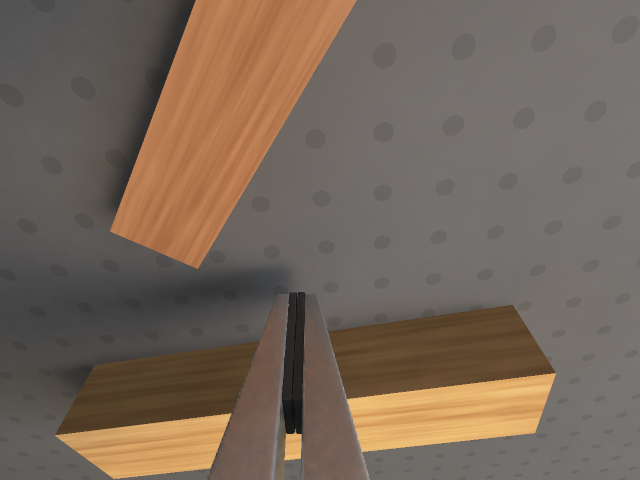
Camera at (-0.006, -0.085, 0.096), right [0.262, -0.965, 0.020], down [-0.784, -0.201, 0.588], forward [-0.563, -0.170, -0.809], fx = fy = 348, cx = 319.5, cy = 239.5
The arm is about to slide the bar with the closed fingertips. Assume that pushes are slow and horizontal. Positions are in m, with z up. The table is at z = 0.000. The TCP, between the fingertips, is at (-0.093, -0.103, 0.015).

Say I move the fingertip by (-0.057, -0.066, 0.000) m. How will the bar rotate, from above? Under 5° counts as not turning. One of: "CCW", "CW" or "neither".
CW
